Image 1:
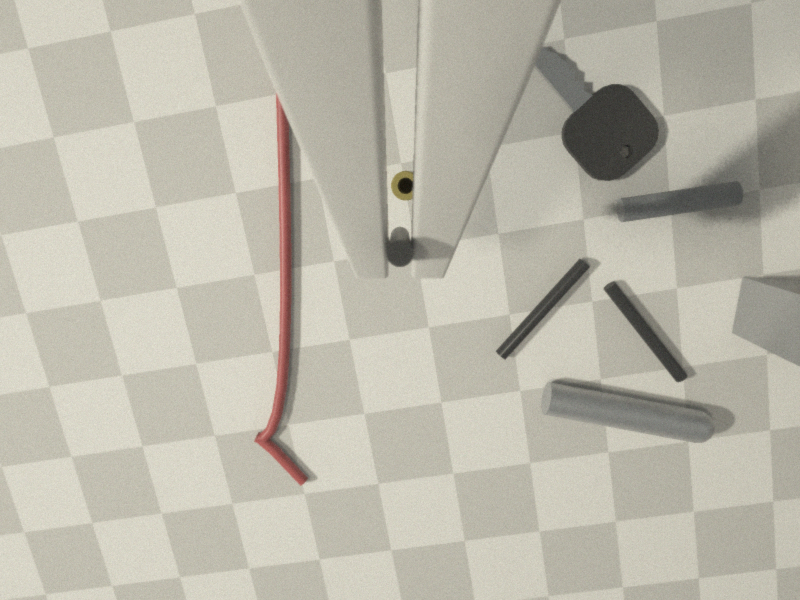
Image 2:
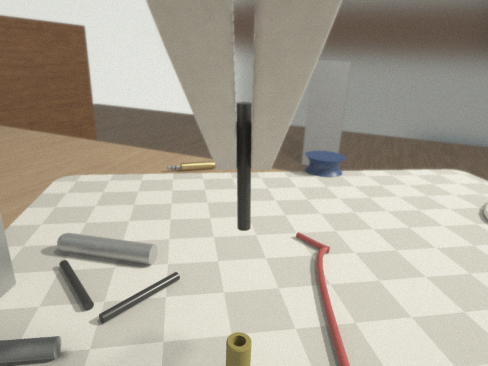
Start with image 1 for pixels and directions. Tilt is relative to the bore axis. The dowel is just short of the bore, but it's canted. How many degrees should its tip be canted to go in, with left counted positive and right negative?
-2.4°
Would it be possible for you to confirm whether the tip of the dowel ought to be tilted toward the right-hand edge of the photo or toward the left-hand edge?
It ought to be tilted toward the right-hand edge.
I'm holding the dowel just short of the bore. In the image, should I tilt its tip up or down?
Up
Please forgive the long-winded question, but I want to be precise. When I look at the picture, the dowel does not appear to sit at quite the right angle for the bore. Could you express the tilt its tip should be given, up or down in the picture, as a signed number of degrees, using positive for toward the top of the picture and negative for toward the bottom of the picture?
+1.7°
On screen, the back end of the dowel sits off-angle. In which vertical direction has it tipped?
Up
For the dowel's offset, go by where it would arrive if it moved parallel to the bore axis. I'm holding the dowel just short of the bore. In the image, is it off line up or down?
down
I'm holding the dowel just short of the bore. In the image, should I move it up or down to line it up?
up
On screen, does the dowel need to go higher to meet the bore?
Yes
